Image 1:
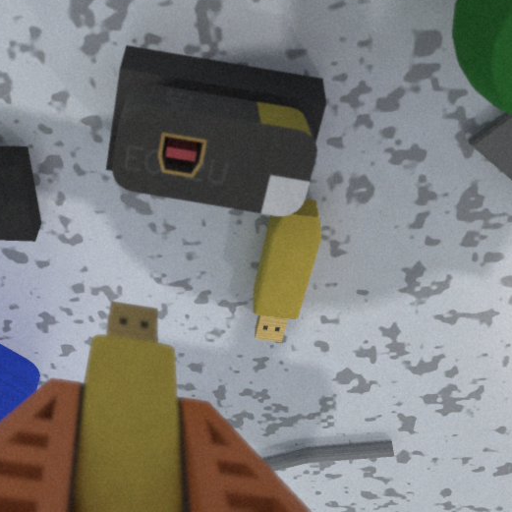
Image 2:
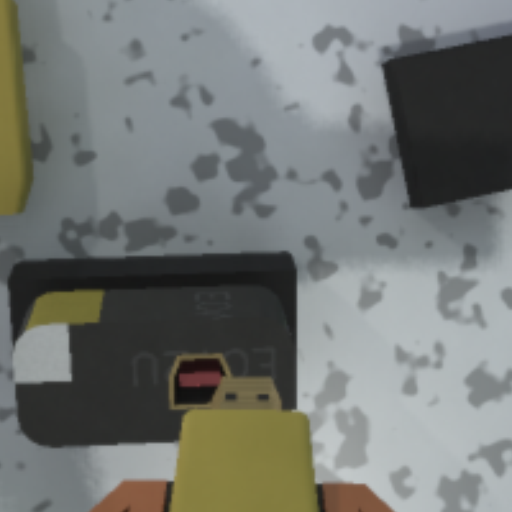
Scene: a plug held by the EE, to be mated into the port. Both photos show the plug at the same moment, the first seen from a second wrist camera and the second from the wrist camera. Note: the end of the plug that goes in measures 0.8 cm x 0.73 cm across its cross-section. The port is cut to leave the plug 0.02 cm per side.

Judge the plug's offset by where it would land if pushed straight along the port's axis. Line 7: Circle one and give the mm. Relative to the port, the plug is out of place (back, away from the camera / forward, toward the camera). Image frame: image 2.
Forward, toward the camera, 15.1 mm

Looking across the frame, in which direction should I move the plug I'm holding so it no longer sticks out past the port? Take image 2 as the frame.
To the left.

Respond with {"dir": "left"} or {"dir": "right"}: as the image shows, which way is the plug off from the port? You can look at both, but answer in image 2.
{"dir": "right"}

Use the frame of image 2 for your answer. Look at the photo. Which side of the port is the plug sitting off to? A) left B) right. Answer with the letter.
B

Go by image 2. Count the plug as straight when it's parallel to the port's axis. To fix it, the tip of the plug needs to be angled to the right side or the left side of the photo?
It needs to be angled to the left side.

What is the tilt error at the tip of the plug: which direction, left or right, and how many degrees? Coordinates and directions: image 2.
Right, 4°

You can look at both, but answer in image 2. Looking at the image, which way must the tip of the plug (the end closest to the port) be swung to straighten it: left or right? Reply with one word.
left
